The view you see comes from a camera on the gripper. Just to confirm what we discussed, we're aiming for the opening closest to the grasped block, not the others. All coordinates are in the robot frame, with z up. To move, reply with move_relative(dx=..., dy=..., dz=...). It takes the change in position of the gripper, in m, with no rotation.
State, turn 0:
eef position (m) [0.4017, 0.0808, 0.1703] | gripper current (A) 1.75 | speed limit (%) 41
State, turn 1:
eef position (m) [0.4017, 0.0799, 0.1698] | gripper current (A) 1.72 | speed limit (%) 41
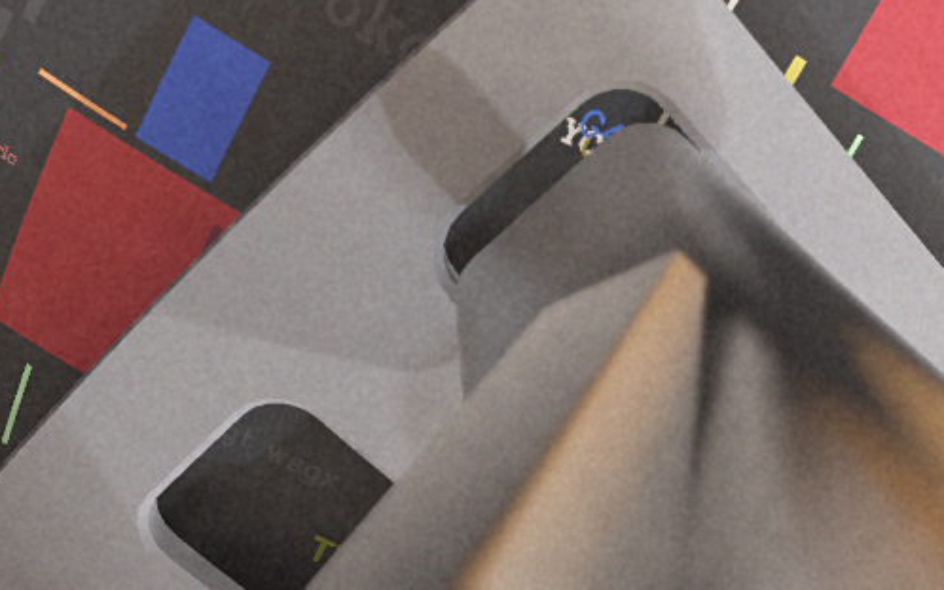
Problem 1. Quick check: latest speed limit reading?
41%
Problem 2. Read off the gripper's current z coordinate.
0.1698
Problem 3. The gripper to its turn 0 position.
move_relative(dx=0.0000, dy=0.0009, dz=0.0005)
